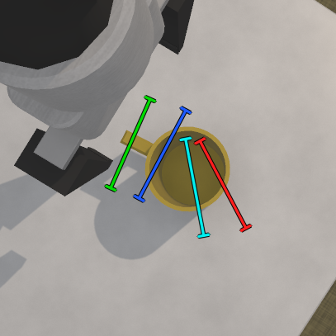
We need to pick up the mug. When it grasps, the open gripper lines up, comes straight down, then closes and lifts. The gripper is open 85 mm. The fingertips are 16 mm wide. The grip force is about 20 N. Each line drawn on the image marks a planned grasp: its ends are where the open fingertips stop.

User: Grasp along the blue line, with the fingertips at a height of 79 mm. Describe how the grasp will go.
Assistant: It's held firmly, and lifts cleanly.
